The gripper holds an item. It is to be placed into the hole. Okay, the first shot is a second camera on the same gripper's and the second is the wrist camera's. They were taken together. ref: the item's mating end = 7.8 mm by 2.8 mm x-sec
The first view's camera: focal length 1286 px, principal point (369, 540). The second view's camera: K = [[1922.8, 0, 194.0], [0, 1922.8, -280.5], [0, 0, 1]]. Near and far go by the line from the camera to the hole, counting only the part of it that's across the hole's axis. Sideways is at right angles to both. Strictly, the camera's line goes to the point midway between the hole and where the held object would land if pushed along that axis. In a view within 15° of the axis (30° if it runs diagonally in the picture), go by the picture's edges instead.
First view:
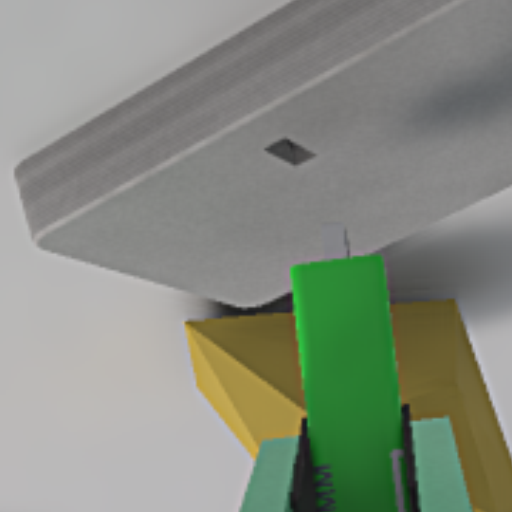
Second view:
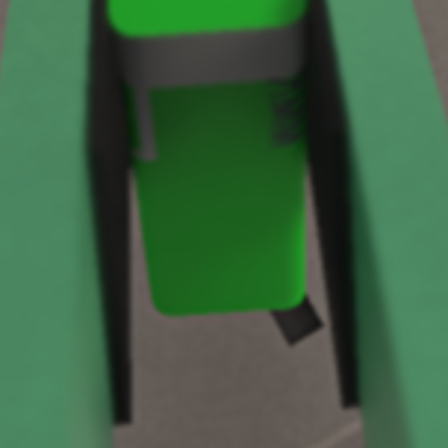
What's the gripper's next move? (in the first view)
Tilt the item's rear end 10 deg right and 4 deg toward the camera, pivoting on its tip. Roll it 23 deg counterclockwise, as seen from its rear end. Move the item 2 mm left and 1 mm away from the camera. Then guide it straight in.
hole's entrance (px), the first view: (290, 152)
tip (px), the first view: (334, 231)
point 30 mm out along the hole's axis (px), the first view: (357, 373)
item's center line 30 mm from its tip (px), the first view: (362, 469)
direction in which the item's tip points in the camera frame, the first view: [-0.12, -0.99, 0.06]
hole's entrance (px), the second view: (282, 293)
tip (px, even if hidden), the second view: (225, 256)
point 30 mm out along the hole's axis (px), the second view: (206, 145)
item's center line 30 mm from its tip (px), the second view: (210, 51)
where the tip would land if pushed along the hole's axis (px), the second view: (254, 308)
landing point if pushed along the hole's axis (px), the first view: (307, 143)
